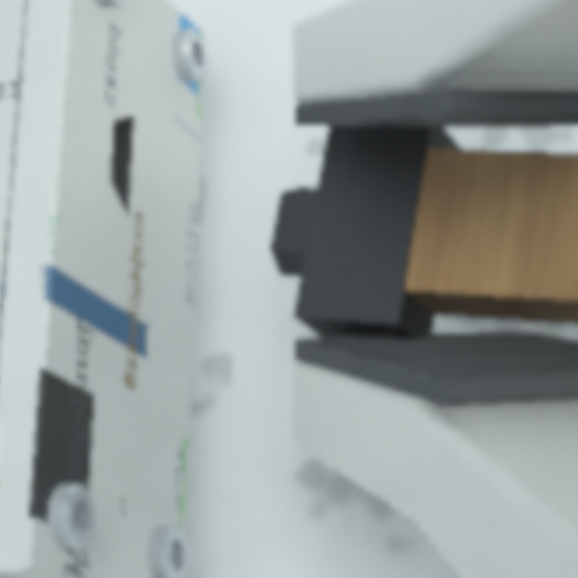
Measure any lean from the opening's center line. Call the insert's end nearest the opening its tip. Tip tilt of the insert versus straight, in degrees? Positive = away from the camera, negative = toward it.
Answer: +4°
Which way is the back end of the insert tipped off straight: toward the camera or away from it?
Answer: The back end is tipped toward the camera.
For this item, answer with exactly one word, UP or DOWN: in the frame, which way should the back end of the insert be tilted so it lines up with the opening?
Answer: UP
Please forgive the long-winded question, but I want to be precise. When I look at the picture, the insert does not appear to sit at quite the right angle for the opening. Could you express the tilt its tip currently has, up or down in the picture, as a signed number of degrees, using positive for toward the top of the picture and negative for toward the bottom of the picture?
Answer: +9°
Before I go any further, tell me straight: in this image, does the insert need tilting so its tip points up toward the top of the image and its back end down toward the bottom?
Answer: No
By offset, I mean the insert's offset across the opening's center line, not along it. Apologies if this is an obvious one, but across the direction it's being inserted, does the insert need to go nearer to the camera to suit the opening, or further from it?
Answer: further
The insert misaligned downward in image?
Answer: Yes
